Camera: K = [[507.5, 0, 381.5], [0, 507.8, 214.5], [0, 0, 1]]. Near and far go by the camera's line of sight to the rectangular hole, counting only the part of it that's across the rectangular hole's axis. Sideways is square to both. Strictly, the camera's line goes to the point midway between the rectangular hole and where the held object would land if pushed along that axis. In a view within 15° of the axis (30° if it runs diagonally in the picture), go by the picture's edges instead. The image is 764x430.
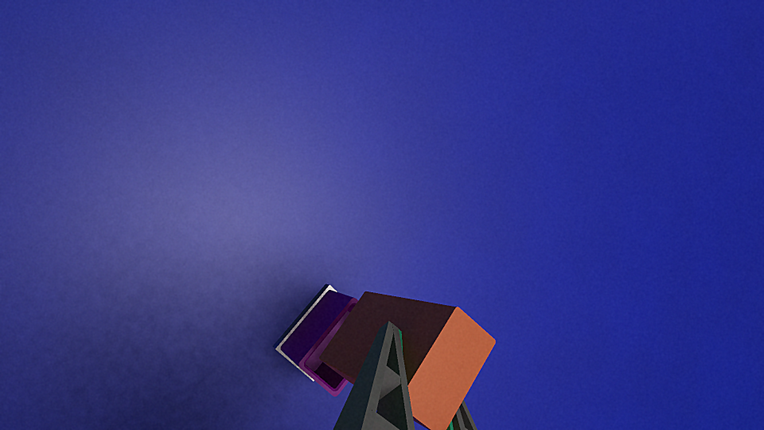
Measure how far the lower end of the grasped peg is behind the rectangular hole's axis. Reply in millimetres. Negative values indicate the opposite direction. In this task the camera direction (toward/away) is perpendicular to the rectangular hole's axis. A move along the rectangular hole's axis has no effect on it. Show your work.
Tip at [359, 336], rectangular hole at [344, 346]
Gap along the axis ≈ 22.6 mm
Pushed straight in, it lands at [341, 327]
Its miss has a component of 12.2 px toward the viewer
Scale that way ≈ 1.91 px/mm
Offset = 12.2 / 1.91 = 6.4 mm
Final answer: -6.4
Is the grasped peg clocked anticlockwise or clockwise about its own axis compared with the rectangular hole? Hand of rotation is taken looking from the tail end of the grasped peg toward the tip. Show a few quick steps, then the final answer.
Across its tip, its midline runs from [335, 371] to [381, 303]
Matched to the rectangular hole, that would run from [333, 370] to [383, 304]
So it's rolled about 4° anticlockwise
Final answer: anticlockwise
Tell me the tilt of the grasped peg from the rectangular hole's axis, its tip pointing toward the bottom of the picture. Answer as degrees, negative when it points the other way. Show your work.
Tip at [359, 336]
50 mm back along its center line: [416, 358]
If it were straight, that would be at [412, 364]
The difference has a component of 7.2 px toward the top of the picture
At about 2.92 px/mm, that's 7.2 / 2.92 = 2.5 mm
Its tail end leans asin(2.5 / 50) = 3° that way, so its tip points toward the bottom of the picture
Final answer: +3
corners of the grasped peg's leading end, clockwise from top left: [365, 290], [396, 316], [352, 384], [318, 358]
